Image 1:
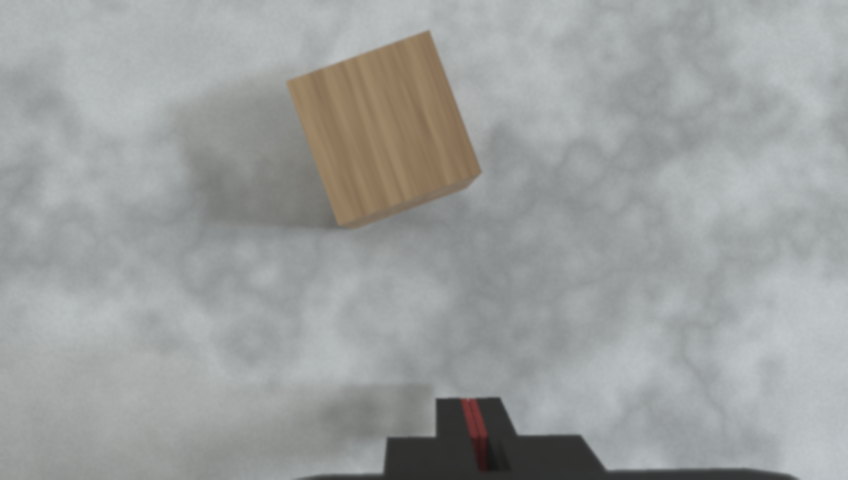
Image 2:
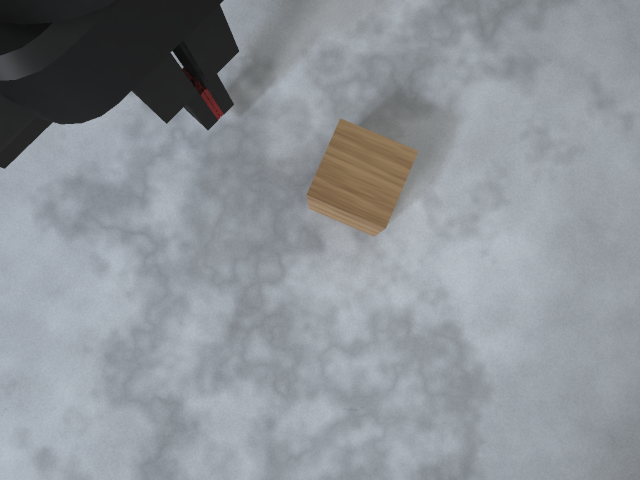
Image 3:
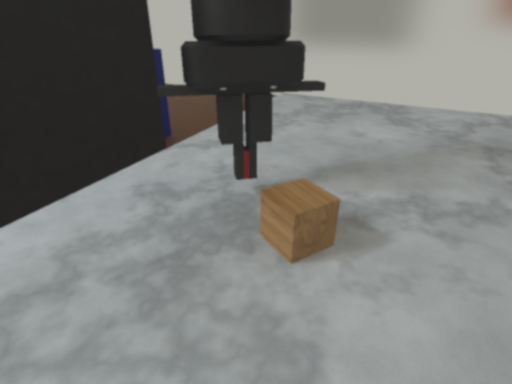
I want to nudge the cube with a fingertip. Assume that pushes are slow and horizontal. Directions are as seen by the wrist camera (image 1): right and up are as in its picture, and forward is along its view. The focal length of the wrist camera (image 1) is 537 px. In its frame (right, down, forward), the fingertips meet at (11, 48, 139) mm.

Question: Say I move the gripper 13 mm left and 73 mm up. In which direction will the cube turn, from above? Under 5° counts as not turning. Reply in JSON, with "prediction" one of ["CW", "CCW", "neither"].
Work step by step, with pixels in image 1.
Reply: The push goes from (467, 423) to (419, 143).
In image 1, it goes mostly up.
The center of mass is at (387, 141).
The push's line passes right of the center of mass.
Pushing up, right of the center of mass, turns it counterclockwise.
Answer: {"prediction": "CCW"}
